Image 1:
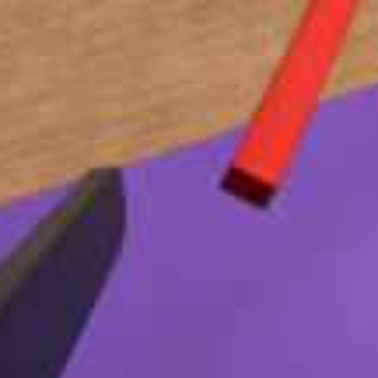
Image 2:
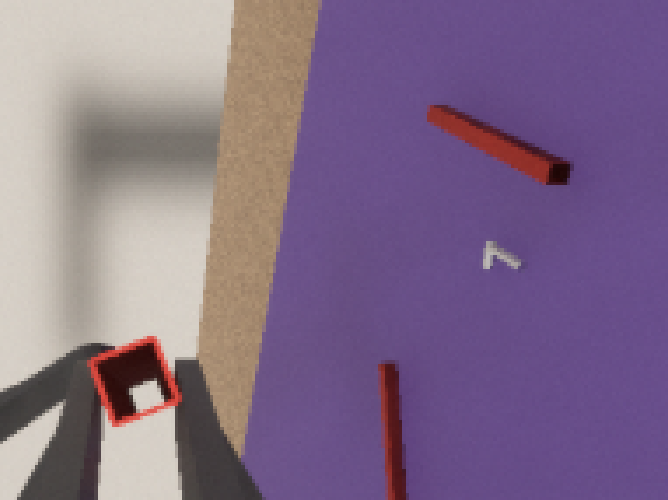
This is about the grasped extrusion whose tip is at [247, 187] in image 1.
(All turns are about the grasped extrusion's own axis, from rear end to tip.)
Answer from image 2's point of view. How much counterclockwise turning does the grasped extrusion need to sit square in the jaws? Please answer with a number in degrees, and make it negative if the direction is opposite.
-20.0
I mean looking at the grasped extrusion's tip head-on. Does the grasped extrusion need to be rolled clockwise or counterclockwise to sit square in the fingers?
counterclockwise
